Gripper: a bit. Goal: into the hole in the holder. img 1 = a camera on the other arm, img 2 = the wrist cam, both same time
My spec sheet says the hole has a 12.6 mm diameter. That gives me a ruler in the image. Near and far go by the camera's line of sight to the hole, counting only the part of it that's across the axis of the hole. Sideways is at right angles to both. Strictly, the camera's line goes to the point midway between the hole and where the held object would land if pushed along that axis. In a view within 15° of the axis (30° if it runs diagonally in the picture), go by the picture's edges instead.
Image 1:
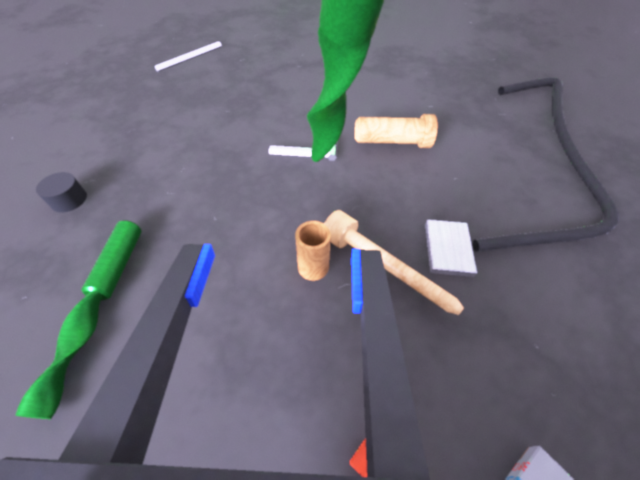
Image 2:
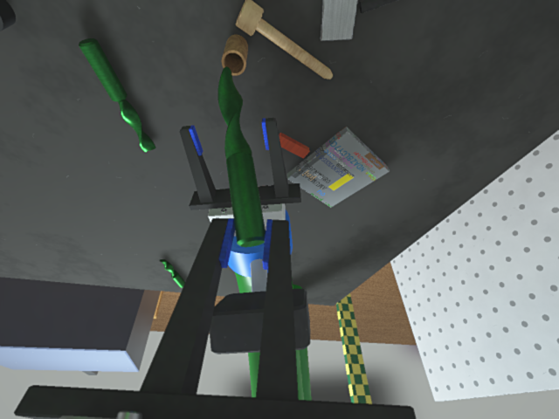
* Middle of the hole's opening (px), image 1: (313, 234)
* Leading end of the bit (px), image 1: (319, 147)
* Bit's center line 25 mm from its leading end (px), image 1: (329, 102)
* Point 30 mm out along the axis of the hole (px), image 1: (312, 186)
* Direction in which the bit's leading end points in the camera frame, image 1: [-0.11, 0.28, 0.95]
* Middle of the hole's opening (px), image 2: (233, 63)
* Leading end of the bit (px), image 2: (226, 76)
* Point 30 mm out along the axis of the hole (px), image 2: (229, 85)
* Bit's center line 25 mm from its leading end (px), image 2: (232, 115)
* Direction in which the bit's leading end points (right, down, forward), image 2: [-0.18, -0.92, 0.34]
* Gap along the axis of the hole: 40.3 mm
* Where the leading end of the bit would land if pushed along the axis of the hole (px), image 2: (233, 46)
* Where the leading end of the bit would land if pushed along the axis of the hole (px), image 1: (319, 218)

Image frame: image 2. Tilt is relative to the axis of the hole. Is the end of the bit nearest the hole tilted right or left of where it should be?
left

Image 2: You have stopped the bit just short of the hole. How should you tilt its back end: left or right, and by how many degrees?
Left, 15.3°

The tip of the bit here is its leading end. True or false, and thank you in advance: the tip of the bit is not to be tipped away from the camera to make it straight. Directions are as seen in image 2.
False

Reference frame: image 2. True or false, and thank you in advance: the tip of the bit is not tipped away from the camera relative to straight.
True

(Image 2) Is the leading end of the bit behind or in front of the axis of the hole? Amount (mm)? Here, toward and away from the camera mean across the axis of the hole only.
9.3 mm in front

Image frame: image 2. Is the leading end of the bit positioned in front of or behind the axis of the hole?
In front
